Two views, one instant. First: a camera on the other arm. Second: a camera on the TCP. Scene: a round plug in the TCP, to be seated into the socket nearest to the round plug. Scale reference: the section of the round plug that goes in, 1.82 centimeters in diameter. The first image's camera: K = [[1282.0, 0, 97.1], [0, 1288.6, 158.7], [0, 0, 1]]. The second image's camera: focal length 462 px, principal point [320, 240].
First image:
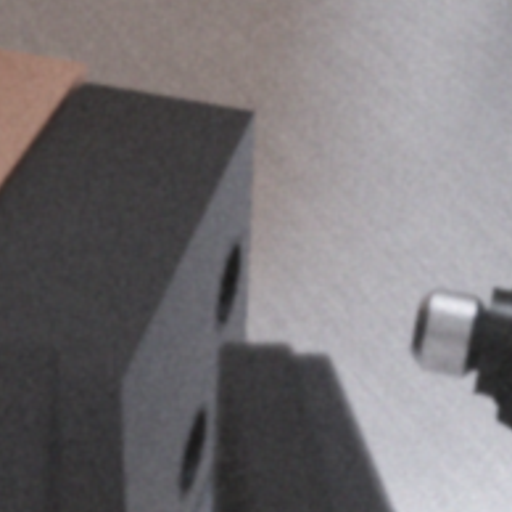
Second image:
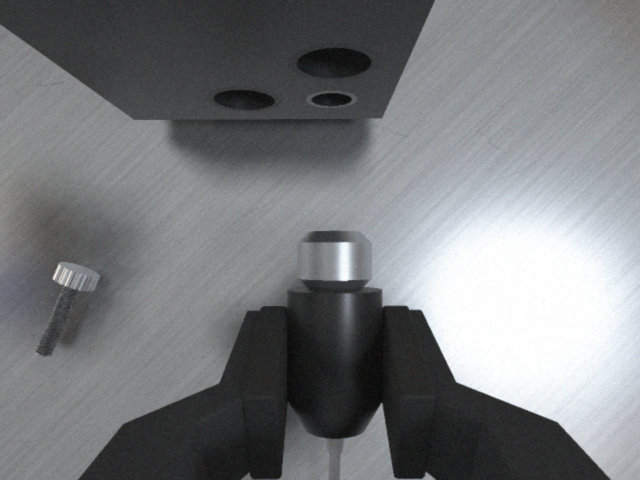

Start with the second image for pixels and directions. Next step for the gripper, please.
It's lined up and straight, so slide it straight in.
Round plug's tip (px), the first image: [415, 325]
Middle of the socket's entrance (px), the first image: [229, 284]
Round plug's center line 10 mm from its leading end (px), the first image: [463, 335]
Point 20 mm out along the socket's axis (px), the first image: [317, 303]
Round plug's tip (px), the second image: [334, 231]
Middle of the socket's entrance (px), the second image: [333, 64]
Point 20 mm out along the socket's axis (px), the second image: [334, 144]
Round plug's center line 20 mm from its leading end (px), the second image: [334, 314]
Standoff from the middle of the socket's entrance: 41 mm
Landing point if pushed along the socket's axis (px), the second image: [333, 64]
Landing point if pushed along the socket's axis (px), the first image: [229, 284]
